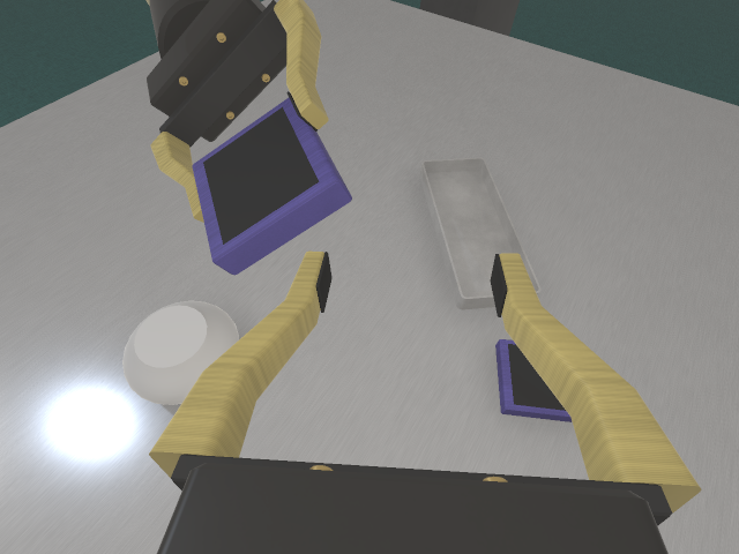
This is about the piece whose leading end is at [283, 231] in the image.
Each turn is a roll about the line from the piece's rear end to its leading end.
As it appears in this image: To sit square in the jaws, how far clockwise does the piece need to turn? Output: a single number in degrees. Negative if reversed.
-12

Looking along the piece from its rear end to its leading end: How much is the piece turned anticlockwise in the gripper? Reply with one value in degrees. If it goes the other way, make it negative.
12

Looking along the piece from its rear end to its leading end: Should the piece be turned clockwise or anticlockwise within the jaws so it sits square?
Clockwise
